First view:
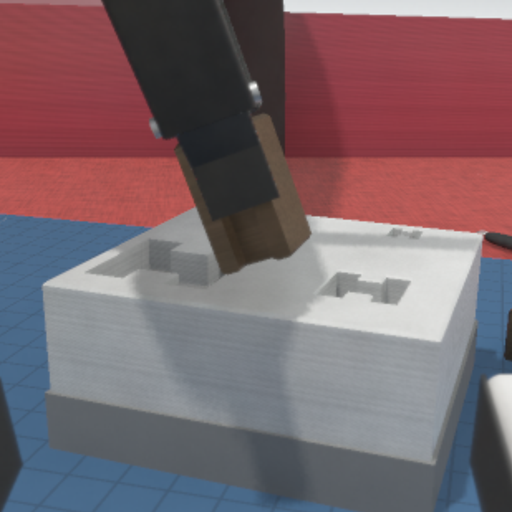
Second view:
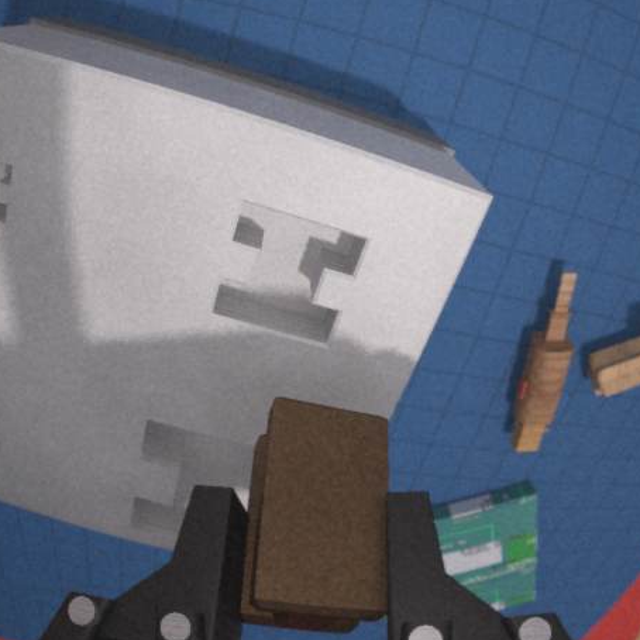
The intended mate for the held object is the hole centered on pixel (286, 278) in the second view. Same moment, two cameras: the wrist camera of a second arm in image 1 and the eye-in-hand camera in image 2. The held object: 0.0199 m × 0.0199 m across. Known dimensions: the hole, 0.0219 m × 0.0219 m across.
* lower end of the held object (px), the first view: [269, 256]
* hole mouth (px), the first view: [365, 285]
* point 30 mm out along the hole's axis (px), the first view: [370, 178]
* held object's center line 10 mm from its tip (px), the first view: [256, 221]
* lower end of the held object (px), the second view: [317, 429]
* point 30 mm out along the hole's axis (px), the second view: [284, 380]
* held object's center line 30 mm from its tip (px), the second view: [308, 589]
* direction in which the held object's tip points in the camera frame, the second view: [-0.01, -0.70, 0.72]
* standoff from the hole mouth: 9.4 mm
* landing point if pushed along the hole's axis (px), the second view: [315, 398]
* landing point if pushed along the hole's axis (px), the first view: [269, 289]

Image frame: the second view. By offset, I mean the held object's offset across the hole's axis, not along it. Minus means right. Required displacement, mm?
4.7 mm

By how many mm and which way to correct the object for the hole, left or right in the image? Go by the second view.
4.7 mm left

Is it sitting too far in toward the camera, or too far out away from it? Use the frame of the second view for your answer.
Too far out away from it

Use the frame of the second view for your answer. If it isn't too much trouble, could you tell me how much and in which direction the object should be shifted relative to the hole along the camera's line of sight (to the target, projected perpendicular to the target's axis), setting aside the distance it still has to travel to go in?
26.2 mm toward the camera

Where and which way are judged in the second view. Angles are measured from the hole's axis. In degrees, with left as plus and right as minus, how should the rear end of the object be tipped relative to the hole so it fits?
-6°

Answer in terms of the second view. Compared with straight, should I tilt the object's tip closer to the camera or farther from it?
Farther from the camera.

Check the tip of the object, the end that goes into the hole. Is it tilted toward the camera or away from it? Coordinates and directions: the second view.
Toward the camera

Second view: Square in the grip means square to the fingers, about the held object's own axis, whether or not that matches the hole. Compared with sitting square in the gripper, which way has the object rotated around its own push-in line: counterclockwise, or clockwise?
It has rotated clockwise, by 20 degrees.

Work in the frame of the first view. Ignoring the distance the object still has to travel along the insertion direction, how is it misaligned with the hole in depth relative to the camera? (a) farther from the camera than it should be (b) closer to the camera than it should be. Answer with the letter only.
b
